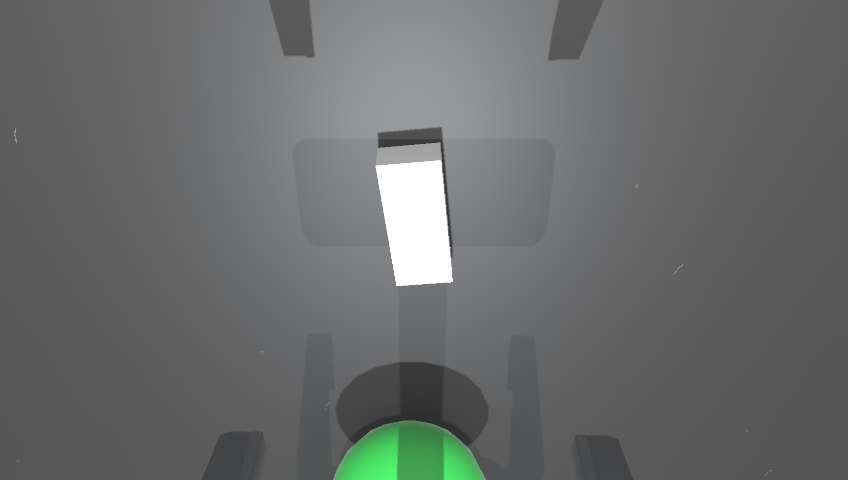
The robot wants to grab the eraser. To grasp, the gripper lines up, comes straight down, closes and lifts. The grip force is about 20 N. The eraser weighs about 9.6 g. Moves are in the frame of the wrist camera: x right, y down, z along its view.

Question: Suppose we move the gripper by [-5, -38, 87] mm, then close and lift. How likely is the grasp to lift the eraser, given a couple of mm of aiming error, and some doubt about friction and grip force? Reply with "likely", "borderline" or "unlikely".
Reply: likely

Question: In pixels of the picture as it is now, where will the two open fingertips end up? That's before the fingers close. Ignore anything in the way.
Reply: [316, 254] and [498, 256]

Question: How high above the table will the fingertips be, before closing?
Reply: 7 mm

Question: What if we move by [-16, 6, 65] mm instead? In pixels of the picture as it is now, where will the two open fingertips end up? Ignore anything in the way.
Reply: [269, 392] and [472, 394]

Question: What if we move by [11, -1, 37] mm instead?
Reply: [342, 392] and [578, 395]
